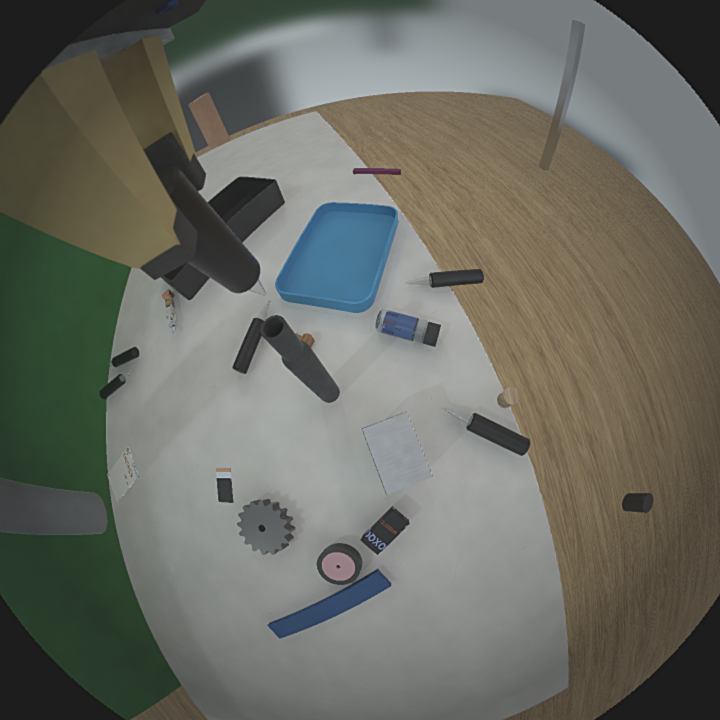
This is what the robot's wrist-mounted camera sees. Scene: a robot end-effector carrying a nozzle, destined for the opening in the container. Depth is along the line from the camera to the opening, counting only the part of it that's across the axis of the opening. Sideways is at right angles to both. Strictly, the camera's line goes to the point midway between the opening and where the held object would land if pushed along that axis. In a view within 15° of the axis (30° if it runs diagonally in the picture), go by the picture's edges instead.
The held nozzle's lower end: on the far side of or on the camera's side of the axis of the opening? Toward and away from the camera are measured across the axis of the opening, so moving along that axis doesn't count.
Far side
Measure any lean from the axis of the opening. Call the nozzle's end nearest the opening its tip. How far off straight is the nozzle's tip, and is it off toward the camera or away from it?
18°, away from the camera
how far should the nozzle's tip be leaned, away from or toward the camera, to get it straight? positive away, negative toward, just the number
-18°
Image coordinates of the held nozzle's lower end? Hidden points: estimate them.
(264, 293)
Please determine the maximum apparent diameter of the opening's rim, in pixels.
22 px
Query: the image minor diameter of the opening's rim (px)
17 px
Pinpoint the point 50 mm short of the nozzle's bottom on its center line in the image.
(214, 250)
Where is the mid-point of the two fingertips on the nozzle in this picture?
(181, 218)
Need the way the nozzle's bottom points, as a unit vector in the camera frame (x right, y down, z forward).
[0.00, 0.06, 1.00]
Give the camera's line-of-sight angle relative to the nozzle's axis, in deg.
27°
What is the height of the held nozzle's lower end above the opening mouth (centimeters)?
1.04 cm
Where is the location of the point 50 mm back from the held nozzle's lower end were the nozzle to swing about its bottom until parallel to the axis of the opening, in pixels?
(212, 218)
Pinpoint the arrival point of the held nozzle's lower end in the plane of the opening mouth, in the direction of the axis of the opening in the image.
(272, 305)
